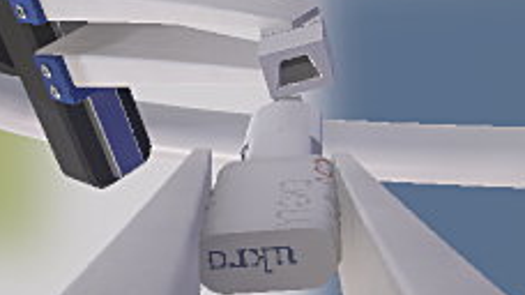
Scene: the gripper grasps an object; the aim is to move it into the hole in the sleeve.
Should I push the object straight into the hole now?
No. Swing the object's rear end 11° away from the camera, pivoting on its tip. Roll it 10° counterclockwise, as seen from its rear end. Shift the object 2 mm right. Then slide it straight in.

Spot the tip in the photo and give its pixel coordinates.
(288, 107)

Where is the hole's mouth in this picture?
(296, 70)

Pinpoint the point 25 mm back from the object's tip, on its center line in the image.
(283, 137)

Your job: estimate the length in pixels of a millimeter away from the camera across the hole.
3.9

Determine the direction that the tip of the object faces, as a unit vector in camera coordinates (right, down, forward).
[0.09, -0.31, 0.95]

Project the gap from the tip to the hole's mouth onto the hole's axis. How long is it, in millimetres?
21 mm

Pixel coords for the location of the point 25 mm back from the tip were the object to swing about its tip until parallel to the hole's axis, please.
(288, 161)

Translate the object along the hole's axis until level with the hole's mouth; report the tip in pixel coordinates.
(288, 69)

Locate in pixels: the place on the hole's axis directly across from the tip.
(297, 108)

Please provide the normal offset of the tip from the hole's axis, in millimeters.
2
